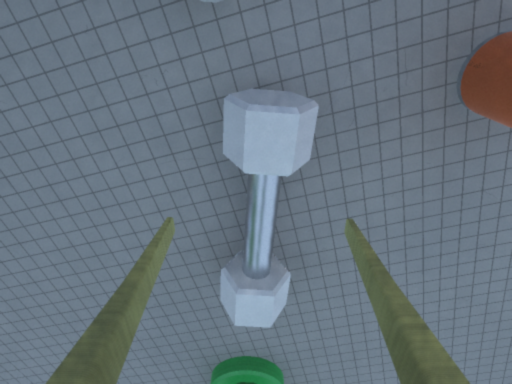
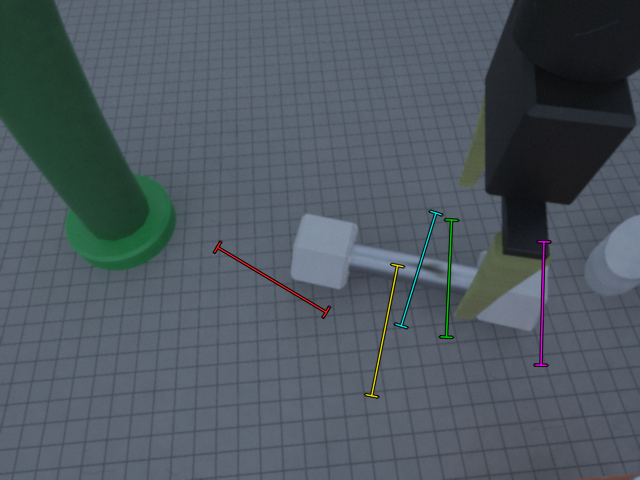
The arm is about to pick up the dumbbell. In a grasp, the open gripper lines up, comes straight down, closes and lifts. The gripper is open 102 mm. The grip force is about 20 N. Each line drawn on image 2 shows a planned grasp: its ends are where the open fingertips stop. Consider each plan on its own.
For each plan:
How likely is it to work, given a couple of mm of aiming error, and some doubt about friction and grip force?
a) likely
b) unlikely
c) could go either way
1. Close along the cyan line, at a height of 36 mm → b
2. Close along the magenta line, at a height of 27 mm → b
